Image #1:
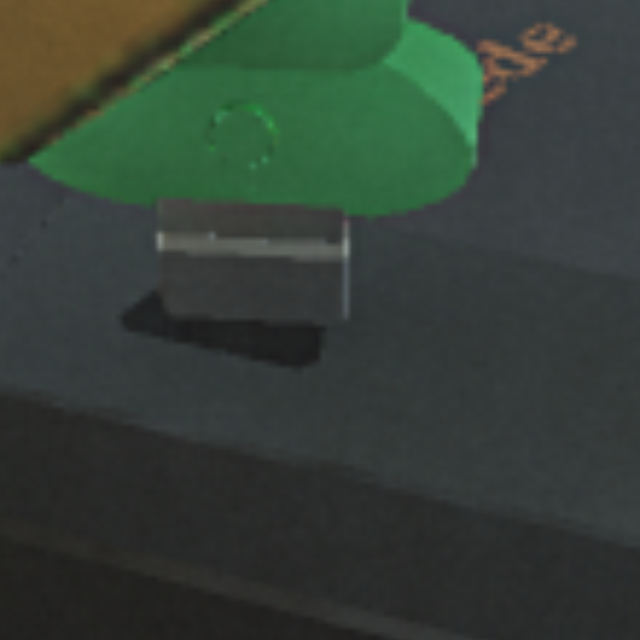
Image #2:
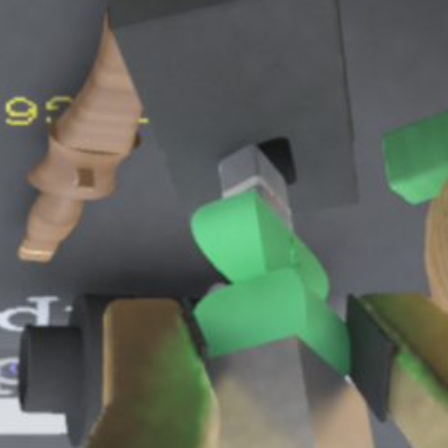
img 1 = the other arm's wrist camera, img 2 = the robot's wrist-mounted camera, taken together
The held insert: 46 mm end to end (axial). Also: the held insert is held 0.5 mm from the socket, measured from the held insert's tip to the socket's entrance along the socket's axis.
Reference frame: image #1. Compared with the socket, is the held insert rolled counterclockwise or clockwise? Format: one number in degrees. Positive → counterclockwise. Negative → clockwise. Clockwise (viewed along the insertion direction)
14

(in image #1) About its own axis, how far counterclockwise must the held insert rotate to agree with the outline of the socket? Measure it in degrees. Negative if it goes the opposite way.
-14

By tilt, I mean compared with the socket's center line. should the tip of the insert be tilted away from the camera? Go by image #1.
no

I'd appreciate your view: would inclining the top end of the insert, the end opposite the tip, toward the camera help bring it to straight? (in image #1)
No

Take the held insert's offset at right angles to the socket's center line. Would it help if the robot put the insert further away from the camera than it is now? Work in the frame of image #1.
No

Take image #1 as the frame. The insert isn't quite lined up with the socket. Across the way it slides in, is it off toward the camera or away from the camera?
away
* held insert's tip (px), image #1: (260, 292)
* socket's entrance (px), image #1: (233, 315)
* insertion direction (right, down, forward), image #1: [0.01, 0.87, 0.49]
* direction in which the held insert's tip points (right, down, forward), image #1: [0.03, 0.85, 0.52]
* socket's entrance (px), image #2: (265, 165)
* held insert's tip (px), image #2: (249, 168)
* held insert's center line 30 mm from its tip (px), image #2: (285, 393)
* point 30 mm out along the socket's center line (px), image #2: (291, 391)
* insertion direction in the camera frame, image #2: [0.00, -0.92, 0.39]
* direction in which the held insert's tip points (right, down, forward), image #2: [-0.05, -0.92, 0.40]
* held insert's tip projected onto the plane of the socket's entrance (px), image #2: (249, 164)
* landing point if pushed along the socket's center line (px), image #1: (261, 300)

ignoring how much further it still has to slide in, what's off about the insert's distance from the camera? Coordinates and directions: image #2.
it's too close

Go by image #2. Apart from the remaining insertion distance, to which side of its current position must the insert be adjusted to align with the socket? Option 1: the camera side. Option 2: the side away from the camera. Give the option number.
2
